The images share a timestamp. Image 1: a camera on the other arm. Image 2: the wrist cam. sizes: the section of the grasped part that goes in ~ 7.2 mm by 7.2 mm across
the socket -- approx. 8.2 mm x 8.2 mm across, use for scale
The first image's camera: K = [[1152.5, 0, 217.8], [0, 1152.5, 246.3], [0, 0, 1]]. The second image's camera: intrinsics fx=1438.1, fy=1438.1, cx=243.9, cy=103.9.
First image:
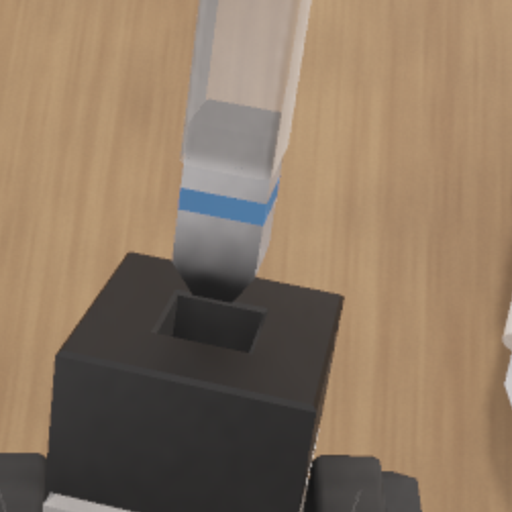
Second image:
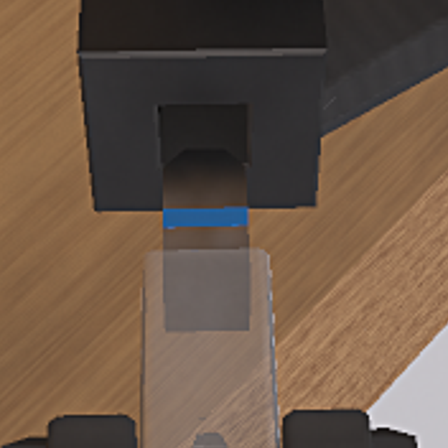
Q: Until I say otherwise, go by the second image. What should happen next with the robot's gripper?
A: It's lined up and straight, so slide it straight in.
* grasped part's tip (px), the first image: (216, 290)
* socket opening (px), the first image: (212, 320)
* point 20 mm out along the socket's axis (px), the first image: (242, 104)
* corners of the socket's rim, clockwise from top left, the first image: (178, 291), (264, 309), (249, 350), (156, 331)
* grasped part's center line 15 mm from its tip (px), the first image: (239, 128)
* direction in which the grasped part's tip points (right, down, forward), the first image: [-0.13, 0.90, 0.41]
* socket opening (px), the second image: (204, 137)
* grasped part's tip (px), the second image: (204, 161)
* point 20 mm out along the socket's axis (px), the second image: (207, 317)
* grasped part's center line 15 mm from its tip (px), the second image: (206, 297)
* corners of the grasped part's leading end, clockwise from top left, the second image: (184, 149), (223, 148), (223, 173), (185, 174)
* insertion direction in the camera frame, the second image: [-0.03, -0.73, 0.69]
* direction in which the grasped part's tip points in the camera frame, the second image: [-0.03, -0.73, 0.69]
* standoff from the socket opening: 2.9 mm
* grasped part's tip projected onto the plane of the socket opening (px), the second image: (204, 137)
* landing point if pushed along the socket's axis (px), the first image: (212, 320)
